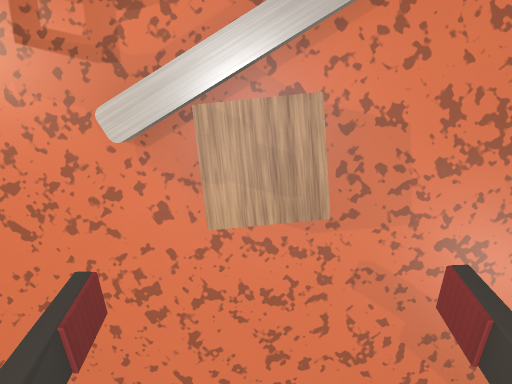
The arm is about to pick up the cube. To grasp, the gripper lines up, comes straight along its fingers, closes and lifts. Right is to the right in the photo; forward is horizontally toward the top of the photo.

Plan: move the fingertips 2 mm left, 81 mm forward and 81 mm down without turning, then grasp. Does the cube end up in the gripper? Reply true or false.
false
